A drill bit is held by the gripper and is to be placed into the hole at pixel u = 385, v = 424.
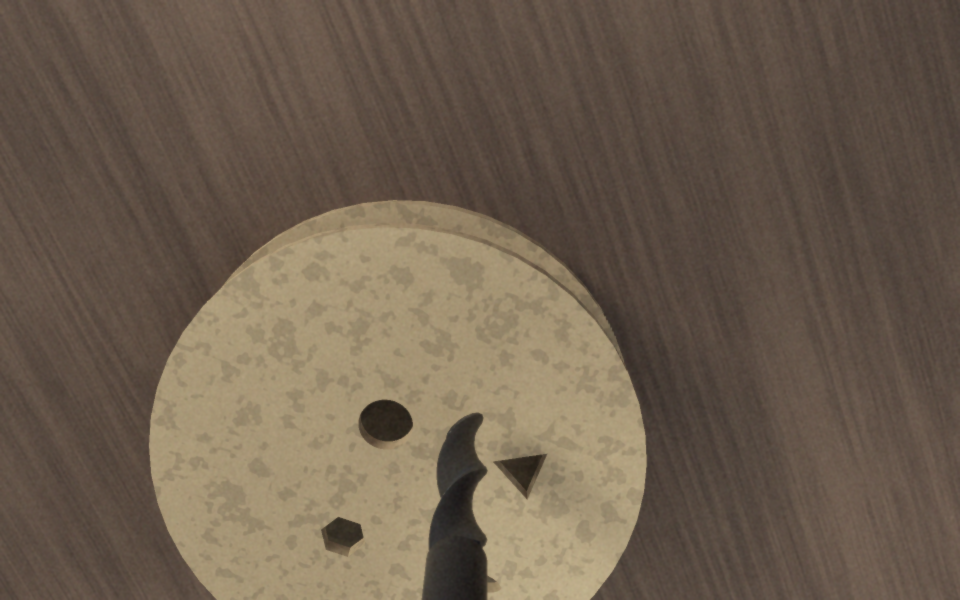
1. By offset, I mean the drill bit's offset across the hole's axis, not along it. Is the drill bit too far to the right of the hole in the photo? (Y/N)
Y
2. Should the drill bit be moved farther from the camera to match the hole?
Yes
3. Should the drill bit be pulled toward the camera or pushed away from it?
pushed
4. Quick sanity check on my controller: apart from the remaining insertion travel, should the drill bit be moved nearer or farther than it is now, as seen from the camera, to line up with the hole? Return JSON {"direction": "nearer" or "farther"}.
{"direction": "farther"}
